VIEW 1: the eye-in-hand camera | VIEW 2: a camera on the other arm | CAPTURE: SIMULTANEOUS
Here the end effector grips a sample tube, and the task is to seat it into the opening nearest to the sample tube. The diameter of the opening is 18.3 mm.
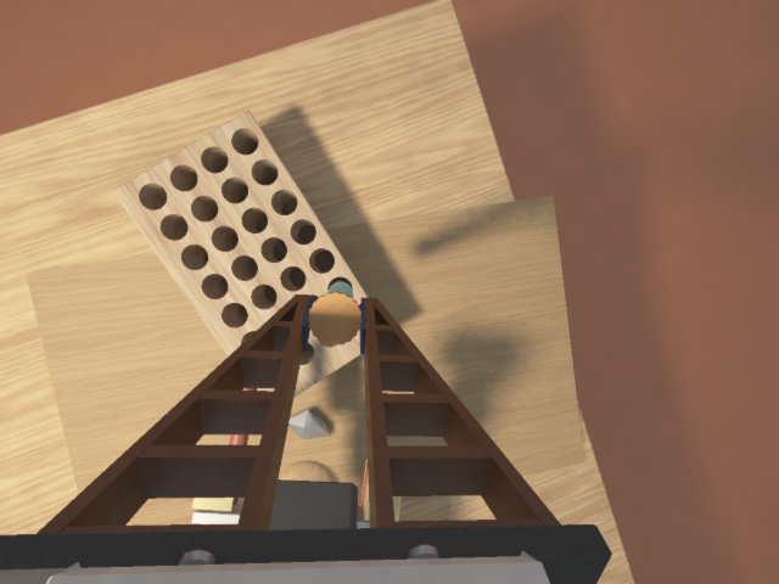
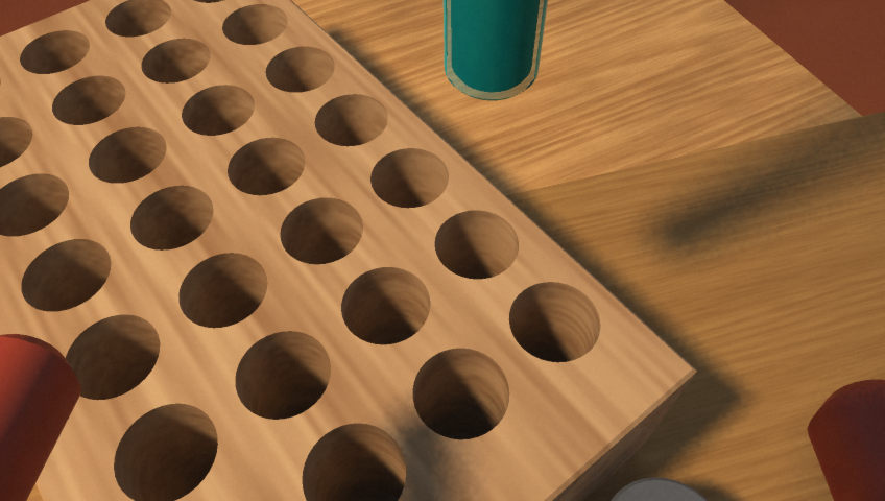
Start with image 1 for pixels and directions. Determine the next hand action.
It's lined up and straight, so push it straight in.
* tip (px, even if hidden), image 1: (340, 293)
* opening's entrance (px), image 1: (340, 289)
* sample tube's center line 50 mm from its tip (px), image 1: (338, 301)
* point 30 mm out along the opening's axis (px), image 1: (339, 292)
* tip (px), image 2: (491, 71)
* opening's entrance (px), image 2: (476, 243)
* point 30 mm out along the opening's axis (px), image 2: (481, 148)
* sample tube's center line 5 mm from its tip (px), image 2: (492, 45)
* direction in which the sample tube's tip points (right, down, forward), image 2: [0.02, 0.56, 0.83]
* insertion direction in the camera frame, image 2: [0.01, 0.56, 0.83]
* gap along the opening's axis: 47.2 mm
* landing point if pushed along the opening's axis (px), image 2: (480, 241)
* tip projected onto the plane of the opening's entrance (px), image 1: (341, 288)
